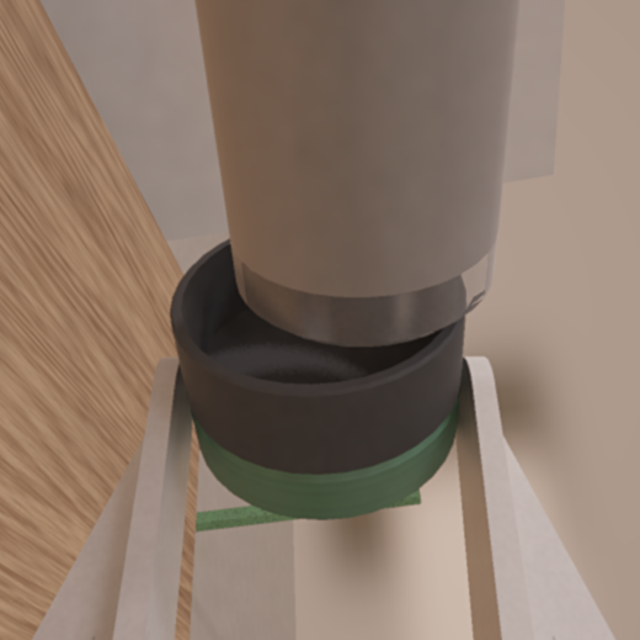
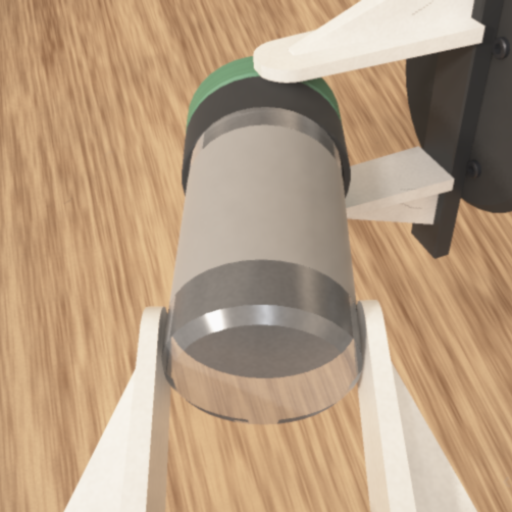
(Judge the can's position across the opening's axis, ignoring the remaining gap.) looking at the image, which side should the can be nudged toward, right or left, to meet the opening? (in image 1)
left

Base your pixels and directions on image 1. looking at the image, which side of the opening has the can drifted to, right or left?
right

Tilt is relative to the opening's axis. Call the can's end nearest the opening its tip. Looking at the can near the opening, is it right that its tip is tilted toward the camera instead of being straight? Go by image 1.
Yes

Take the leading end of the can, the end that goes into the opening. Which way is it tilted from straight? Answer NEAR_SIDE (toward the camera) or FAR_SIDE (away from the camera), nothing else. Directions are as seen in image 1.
NEAR_SIDE
